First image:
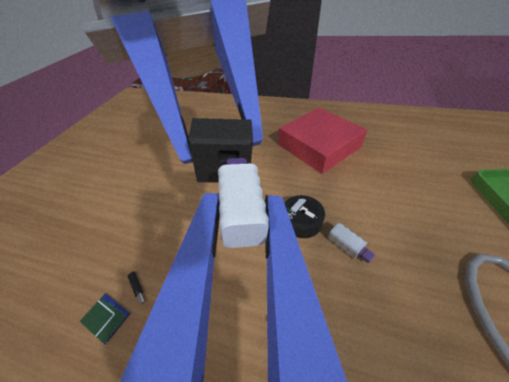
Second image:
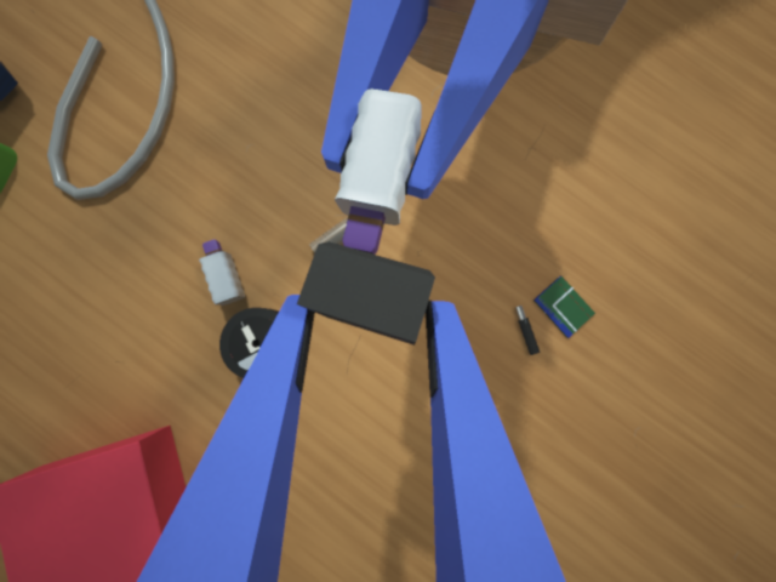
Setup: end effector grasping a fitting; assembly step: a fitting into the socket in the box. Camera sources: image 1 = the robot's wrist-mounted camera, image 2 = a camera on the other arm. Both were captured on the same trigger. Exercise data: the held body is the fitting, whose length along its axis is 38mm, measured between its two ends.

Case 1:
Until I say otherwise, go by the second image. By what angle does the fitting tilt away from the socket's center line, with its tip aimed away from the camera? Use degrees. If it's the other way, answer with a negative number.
+4

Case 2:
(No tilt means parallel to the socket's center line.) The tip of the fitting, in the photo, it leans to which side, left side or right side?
right

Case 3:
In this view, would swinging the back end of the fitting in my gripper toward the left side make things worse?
Yes

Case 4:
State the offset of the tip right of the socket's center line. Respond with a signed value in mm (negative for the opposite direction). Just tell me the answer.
-2.8

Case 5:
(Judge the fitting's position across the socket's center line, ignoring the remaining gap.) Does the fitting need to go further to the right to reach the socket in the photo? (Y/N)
Y

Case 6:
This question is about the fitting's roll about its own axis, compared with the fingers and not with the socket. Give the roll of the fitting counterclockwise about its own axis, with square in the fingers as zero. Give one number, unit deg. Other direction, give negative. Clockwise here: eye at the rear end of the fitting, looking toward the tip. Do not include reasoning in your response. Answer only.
+1

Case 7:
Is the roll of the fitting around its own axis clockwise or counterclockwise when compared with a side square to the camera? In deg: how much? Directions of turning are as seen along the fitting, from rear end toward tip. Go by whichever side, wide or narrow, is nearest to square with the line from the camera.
12° clockwise

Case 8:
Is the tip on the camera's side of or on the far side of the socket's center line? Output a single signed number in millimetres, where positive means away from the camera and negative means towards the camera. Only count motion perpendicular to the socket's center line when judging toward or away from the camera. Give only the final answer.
+2.6

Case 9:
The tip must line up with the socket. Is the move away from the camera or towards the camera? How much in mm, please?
2.6 mm towards
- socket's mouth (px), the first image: (229, 156)
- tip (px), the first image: (236, 162)
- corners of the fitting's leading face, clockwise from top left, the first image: (228, 158), (244, 157), (244, 166), (228, 166)
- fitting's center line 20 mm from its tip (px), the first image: (240, 195)
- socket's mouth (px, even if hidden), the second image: (368, 259)
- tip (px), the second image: (359, 251)
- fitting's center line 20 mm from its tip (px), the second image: (377, 176)
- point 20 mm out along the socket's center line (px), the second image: (392, 187)
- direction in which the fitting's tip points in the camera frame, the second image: [-0.23, 0.97, -0.07]
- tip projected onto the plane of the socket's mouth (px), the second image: (356, 258)
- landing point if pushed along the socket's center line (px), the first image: (236, 159)

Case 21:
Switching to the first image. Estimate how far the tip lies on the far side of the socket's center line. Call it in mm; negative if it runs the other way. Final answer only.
+1.9
